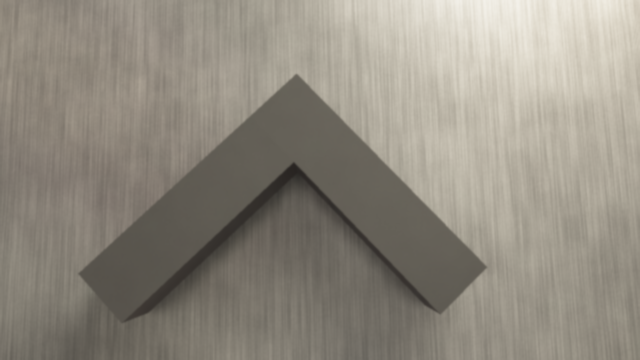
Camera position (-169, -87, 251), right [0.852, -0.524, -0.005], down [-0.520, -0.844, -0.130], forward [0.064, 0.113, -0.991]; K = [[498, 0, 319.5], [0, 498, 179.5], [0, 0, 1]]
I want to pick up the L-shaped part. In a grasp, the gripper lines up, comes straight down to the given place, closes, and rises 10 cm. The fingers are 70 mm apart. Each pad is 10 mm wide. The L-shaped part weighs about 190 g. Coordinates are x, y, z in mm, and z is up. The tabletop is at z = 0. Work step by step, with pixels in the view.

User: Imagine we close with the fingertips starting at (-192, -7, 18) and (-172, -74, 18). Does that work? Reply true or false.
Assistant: Open fingertips: (193, 126) and (301, 225)
Their height above the table: 18 mm
Way in: clear.
The fingers overlap it by 15 mm from their tips.
Width at the pads: 28 mm
Once gripped, the pads press on it head-on.
Weight: about 190 g
Center of mass: (287, 205), 24 mm horizontally from the middle of where it's gripped
The pads can hold that.
Answer: true
